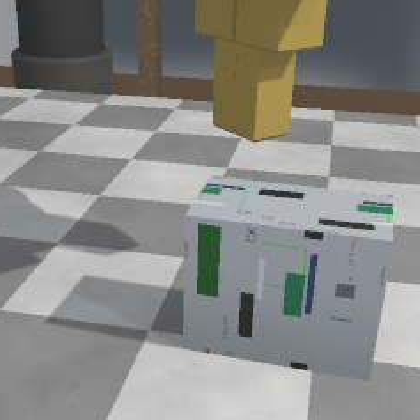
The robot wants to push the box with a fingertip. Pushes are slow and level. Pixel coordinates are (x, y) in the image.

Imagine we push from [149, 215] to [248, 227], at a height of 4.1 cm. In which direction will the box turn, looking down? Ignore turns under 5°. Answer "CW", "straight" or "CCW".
straight
